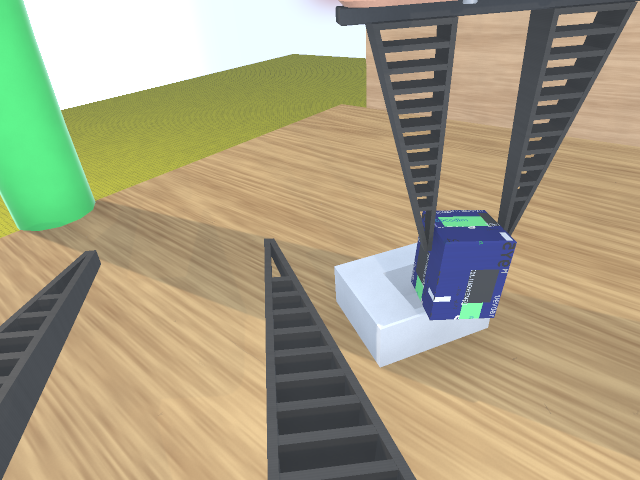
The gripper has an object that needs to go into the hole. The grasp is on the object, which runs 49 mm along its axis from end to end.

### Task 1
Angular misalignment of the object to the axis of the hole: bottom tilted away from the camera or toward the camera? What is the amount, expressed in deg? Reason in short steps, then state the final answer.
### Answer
Bottom at (449, 299)
30 mm back along its center line: (459, 255)
If it were straight, that would be at (455, 257)
The difference has a component of 2.2 px away from the camera
At about 1.03 px/mm, that's 2.2 / 1.03 = 2.1 mm
Its back end leans asin(2.1 / 30) = 4° that way, so its bottom points toward the camera
Answer: toward, 4°
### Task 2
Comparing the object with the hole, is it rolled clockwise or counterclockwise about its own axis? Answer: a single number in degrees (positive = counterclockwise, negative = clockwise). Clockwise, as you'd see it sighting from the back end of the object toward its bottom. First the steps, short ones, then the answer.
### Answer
Across its bottom, its midline runs from (420, 300) to (478, 298)
Matched to the hole, that would run from (424, 305) to (474, 293)
So it's rolled about 16° clockwise
Answer: -16
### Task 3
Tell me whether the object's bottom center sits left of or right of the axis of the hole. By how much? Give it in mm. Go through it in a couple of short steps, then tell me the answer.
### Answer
Bottom at (449, 299), hole at (425, 281)
Gap along the axis ≈ 2.5 mm
Pushed straight in, it lands at (449, 302)
Its miss has a component of 26.5 px right
Scale that way ≈ 1.72 px/mm
Offset = 26.5 / 1.72 = 15.4 mm
Answer: right, 15.4 mm
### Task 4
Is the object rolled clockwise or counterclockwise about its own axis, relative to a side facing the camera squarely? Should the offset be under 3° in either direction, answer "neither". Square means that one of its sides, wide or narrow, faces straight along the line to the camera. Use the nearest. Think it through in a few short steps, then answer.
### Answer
Across its bottom, its midline runs from (420, 300) to (478, 298)
Square to the camera, that would run from (419, 291) to (481, 307)
So it's rolled about 28° counterclockwise
Answer: counterclockwise
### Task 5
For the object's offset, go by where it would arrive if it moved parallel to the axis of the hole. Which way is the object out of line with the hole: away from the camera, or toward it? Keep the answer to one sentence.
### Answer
It is out of line toward the camera.
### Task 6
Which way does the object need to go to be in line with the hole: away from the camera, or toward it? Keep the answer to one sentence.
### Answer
It needs to go away from the camera.
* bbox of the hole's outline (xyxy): [382, 257, 470, 309]
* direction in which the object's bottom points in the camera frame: [-0.03, 0.87, 0.49]
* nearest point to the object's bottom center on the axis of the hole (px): (425, 278)
